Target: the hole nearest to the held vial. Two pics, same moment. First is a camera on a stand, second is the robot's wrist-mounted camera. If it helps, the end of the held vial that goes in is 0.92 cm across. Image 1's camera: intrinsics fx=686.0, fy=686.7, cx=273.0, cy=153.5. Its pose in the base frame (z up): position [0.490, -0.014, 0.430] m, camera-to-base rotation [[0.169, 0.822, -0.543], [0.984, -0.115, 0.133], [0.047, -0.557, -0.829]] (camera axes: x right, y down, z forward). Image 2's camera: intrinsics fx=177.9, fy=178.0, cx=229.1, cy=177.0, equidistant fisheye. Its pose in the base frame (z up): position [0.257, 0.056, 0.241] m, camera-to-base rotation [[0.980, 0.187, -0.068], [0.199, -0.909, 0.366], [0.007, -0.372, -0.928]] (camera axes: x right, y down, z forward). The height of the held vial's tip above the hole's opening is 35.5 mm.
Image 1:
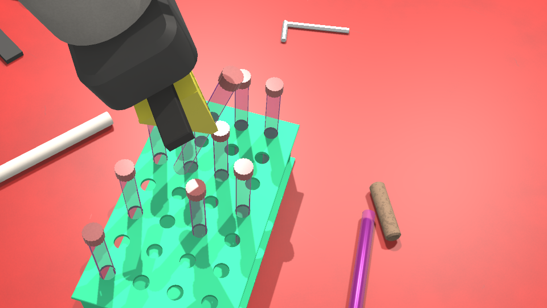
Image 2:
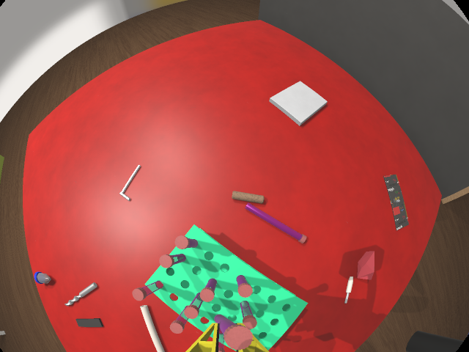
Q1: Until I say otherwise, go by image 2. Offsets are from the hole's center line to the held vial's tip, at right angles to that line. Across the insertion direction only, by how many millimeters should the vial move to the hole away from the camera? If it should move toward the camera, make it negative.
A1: +2.4 mm
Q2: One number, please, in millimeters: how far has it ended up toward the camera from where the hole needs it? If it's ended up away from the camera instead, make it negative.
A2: +2.4 mm
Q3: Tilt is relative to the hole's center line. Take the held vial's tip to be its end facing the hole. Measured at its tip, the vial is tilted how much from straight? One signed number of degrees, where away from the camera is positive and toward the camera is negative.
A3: +19.0°
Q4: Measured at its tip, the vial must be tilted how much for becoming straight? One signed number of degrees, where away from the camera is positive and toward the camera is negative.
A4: -19.0°
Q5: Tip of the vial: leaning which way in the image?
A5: Left
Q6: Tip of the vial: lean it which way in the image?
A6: Right
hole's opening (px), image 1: [179, 193]
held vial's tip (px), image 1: [180, 168]
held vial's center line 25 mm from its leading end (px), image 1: [192, 147]
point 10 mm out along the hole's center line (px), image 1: [178, 185]
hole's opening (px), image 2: [216, 307]
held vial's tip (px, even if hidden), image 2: [219, 318]
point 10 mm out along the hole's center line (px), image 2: [215, 310]
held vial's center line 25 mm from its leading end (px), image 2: [222, 321]
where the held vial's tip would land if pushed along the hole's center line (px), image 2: [220, 306]
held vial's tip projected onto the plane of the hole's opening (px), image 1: [184, 198]
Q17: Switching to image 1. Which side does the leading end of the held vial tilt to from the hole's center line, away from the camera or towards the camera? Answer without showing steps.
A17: away
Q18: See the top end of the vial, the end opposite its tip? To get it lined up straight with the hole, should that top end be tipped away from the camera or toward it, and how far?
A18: Away from the camera, 4.3 degrees.
